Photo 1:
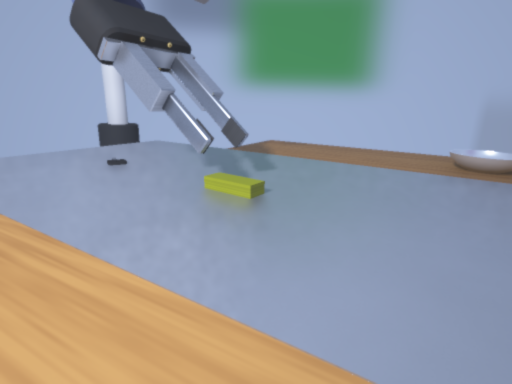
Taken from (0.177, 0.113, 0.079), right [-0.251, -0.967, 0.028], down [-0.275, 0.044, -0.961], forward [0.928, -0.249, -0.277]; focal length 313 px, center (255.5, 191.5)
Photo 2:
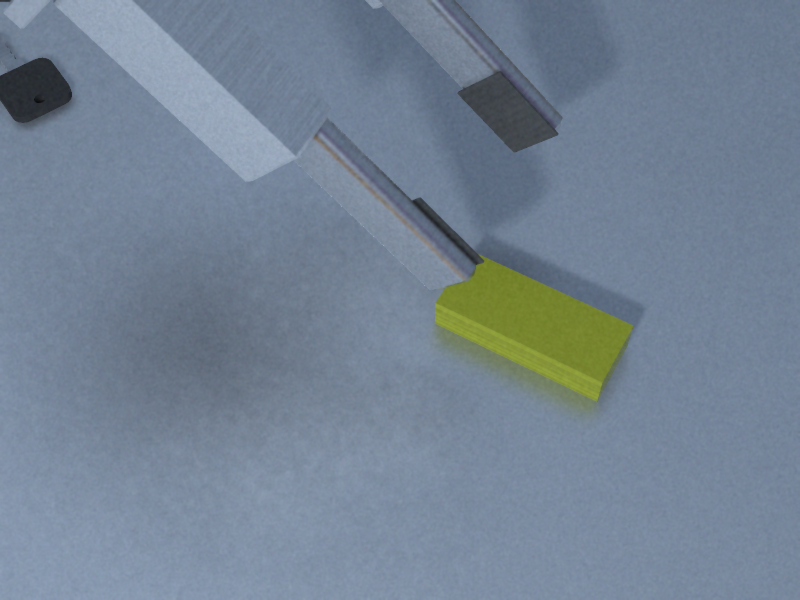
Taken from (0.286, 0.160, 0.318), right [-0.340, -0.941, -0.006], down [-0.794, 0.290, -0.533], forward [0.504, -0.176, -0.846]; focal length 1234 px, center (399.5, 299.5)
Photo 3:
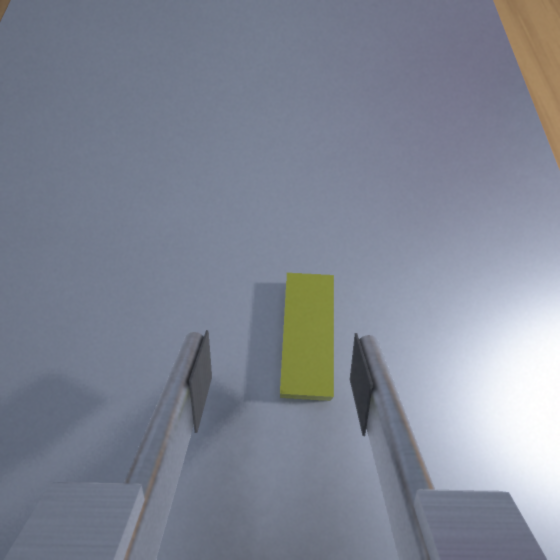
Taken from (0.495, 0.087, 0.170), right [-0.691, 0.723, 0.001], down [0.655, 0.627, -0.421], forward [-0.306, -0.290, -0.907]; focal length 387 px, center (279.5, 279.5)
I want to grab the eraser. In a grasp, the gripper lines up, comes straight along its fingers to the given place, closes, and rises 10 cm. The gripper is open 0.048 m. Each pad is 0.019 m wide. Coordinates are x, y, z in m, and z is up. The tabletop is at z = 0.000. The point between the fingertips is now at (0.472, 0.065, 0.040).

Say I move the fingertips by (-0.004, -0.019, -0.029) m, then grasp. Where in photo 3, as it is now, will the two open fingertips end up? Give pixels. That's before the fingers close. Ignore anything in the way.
(198, 332) and (311, 334)

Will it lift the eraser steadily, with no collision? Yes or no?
No

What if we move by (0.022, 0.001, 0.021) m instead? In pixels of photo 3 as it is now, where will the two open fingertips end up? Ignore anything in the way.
(141, 394) and (317, 398)

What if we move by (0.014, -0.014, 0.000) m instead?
(152, 354) and (293, 356)

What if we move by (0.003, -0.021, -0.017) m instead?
(174, 333) and (296, 335)

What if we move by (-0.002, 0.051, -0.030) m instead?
(319, 464) and (448, 467)

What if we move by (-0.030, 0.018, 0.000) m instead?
(307, 327) and (445, 330)

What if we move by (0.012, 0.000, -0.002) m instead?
(185, 380) and (329, 382)

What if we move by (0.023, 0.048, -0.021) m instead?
(267, 517) and (411, 520)

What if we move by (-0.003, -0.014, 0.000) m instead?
(189, 321) and (325, 324)
